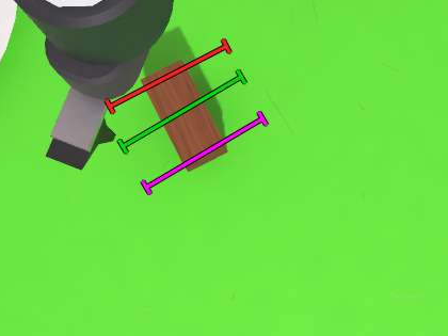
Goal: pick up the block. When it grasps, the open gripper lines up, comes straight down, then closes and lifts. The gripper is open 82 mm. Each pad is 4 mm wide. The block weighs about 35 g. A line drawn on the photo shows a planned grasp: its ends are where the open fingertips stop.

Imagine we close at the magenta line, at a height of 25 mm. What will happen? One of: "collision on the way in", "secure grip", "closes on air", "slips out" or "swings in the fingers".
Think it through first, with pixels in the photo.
Open fingertips: [146, 187] and [262, 118]
Way in: clear.
The fingers overlap it by 10 mm from their tips.
Width at the pads: 27 mm
Once gripped, the pads press on it head-on.
Weight: about 35 g
Center of mass: [185, 116], 28 mm horizontally from the middle of where it's gripped
The pads can hold that.
Answer: secure grip
